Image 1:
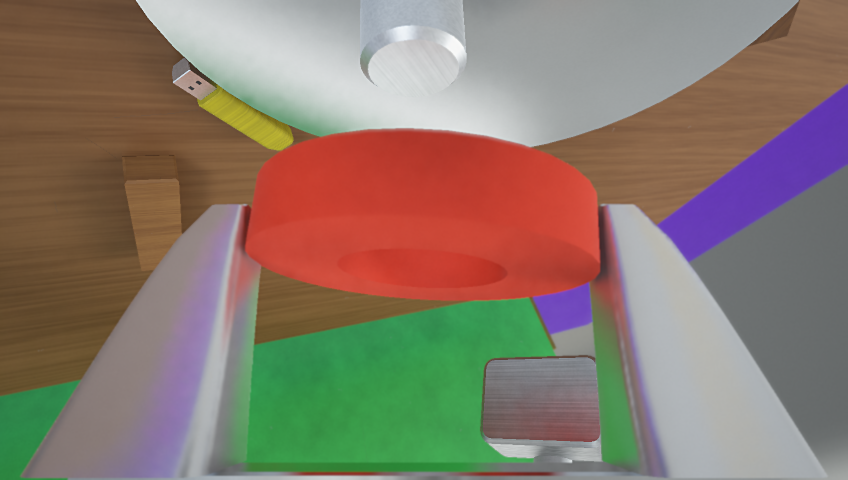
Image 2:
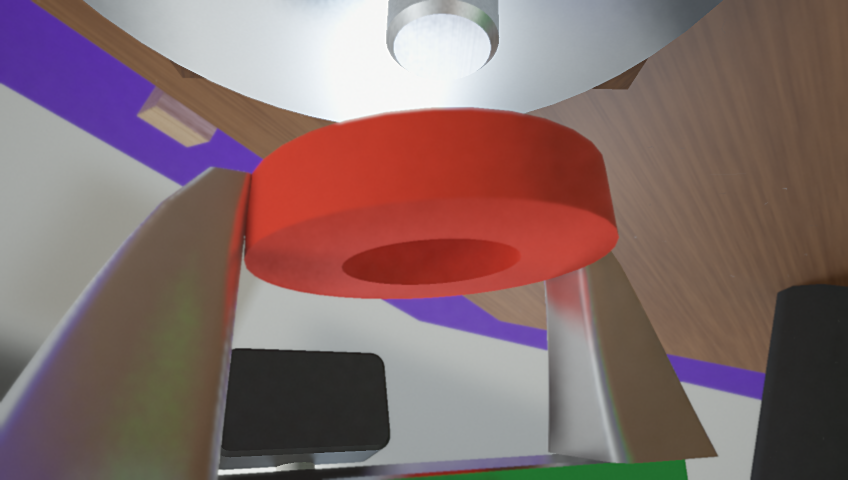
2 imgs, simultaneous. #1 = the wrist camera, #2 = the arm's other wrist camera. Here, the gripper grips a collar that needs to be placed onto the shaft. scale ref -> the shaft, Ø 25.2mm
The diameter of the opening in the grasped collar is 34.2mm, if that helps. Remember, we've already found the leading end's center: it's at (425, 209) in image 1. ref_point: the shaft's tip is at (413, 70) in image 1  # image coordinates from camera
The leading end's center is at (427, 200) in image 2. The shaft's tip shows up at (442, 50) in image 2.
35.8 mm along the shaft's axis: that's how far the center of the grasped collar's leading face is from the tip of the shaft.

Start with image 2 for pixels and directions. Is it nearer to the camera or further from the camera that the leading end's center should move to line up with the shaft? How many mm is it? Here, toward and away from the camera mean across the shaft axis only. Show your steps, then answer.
Image 2: leading end at (427, 200), shaft at (442, 50)
Image 1: leading end at (425, 209), shaft at (413, 70)
Let g be the gap along the axis, d the offset away from image 2's camera, and s the offset to the right in image 2
s ≈ -2.3 mm
In image 2 it looks 28.2 mm out along the axis: 0.77 g + 0.64 d + 0.01 s = 28.2
In image 1 it looks 27.5 mm out along the axis: 0.8 g - 0.54 d + 0.26 s = 27.5
Solving: g = 35.8 mm, d = 1.0 mm
=> 1.0 mm nearer

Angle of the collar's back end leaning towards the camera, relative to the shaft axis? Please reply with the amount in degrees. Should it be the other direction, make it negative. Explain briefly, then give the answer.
Leading end at (427, 200)
10 mm back along its center line: (430, 248)
If it were straight, that would be at (425, 248)
The difference has a component of 0.3 px further from the camera
At about 1.55 px/mm, that's 0.3 / 1.55 = 0.2 mm
Its back end leans asin(0.2 / 10) = 1° that way, so its leading end points nearer to the camera
=> -1

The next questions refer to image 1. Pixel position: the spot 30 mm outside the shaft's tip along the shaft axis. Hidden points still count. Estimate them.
(417, 187)

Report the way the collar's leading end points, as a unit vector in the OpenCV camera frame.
[0.06, -0.96, 0.28]

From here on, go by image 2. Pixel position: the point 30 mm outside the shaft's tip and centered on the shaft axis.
(439, 172)

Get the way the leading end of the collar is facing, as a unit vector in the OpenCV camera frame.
[-0.06, -0.95, 0.30]

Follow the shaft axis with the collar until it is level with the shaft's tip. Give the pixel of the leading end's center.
(431, 53)

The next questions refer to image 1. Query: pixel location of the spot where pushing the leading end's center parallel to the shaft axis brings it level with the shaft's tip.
(420, 65)
